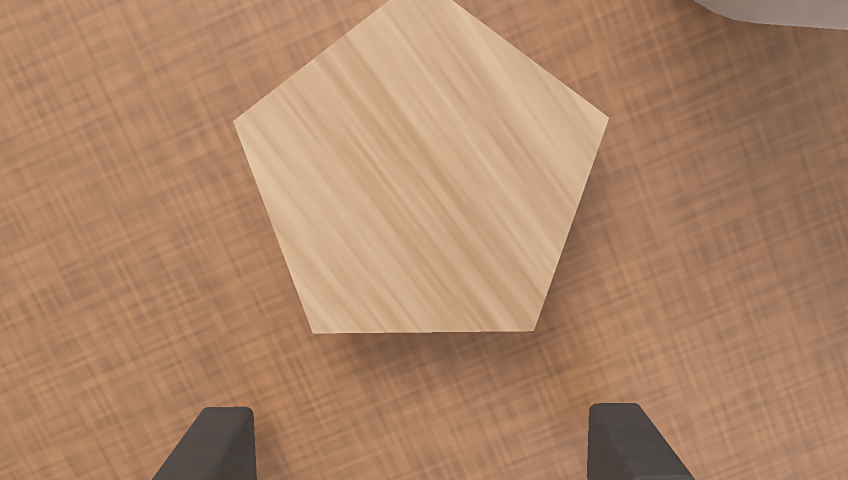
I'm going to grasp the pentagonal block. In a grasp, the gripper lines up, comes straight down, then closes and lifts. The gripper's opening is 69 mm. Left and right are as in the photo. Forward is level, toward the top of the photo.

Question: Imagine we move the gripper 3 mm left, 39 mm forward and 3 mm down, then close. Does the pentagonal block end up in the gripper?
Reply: Yes.

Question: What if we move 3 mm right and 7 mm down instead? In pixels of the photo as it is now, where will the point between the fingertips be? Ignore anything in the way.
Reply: [437, 430]
